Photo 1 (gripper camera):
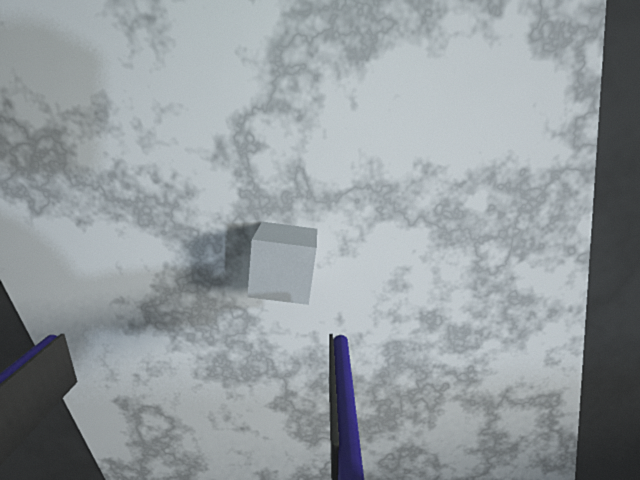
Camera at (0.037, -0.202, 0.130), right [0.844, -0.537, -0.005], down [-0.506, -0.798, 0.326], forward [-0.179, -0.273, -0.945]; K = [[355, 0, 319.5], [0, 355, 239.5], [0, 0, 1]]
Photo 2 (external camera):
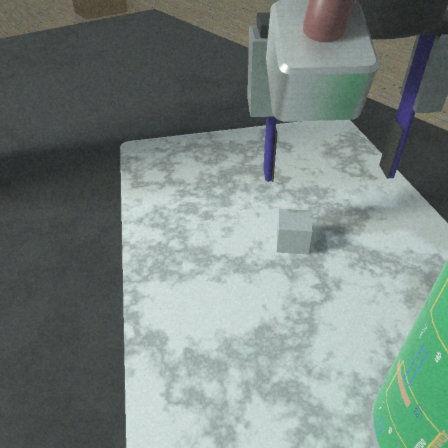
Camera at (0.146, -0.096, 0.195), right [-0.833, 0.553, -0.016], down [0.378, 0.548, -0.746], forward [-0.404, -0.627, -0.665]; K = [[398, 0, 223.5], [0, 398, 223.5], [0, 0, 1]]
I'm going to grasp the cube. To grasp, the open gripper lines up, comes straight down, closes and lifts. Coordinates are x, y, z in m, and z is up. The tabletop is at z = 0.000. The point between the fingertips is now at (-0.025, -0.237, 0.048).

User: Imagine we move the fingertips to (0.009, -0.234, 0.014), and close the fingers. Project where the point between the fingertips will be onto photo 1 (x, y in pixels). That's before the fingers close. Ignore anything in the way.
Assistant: (301, 244)

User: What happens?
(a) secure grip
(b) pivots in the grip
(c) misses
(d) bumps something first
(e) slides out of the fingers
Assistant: a

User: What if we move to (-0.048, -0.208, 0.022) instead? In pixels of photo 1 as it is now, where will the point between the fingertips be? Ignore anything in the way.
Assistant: (115, 278)

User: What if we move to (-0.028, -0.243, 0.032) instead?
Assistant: (217, 345)
